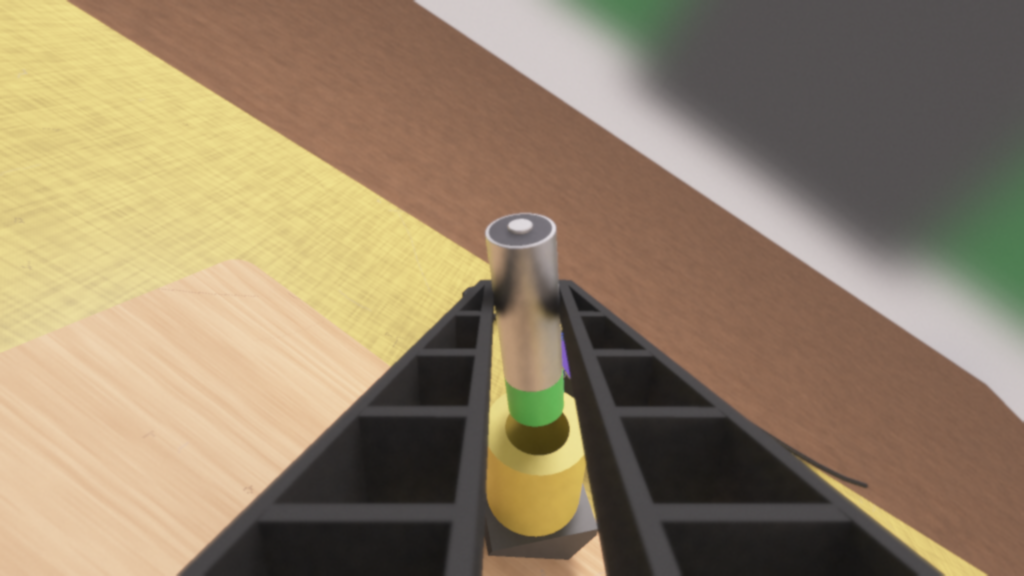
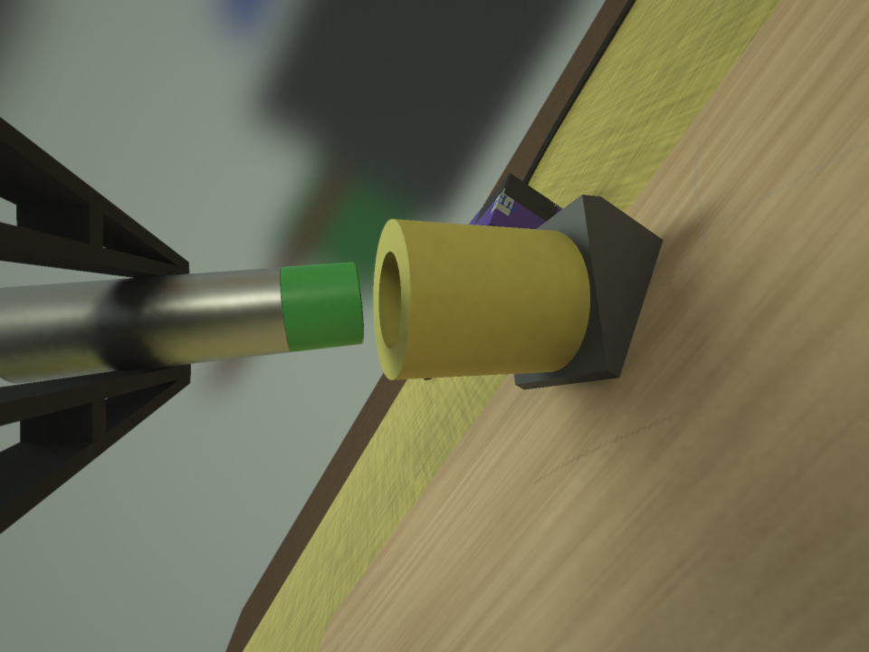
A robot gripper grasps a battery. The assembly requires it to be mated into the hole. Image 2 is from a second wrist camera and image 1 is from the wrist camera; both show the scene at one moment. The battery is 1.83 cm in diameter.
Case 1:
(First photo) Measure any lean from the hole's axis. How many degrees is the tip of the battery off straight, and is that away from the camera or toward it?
4.9°, toward the camera

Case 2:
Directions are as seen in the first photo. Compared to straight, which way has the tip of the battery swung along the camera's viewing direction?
Toward the camera

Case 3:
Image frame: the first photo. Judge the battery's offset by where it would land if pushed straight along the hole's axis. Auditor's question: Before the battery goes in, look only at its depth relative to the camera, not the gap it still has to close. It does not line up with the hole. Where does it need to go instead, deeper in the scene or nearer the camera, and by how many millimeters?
Nearer the camera, 4.3 mm

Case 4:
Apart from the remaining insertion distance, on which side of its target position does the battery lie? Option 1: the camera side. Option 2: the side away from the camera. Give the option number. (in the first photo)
2

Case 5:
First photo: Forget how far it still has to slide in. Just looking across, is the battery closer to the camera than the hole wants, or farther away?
farther away

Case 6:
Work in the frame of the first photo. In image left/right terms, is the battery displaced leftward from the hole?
Yes

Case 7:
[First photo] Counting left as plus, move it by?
-0.9 mm

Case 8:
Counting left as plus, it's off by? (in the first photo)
0.9 mm

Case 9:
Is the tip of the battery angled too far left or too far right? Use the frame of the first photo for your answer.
Too far right
